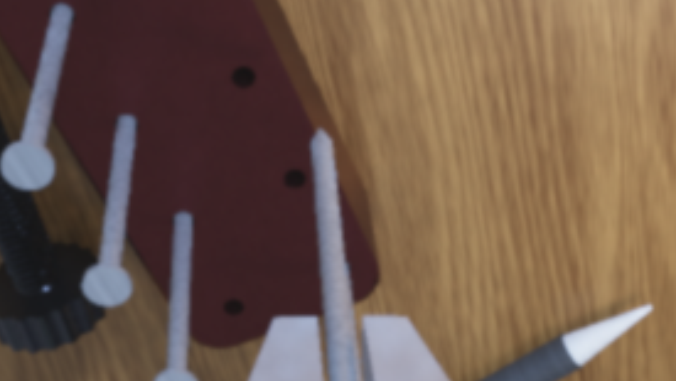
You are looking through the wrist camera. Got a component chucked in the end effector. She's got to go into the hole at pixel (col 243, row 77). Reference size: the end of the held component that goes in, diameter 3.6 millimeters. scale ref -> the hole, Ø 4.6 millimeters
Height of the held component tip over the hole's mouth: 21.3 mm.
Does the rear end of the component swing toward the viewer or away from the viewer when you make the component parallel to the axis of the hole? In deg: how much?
away, 3°
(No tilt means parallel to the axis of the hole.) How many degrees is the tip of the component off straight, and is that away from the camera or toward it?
3°, away from the camera
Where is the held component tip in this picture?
[320, 129]
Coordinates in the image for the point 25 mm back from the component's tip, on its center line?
[326, 203]
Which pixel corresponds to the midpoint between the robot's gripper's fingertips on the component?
[338, 331]
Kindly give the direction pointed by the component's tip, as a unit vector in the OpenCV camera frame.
[-0.01, -0.61, 0.79]
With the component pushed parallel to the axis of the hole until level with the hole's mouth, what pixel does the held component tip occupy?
[313, 71]
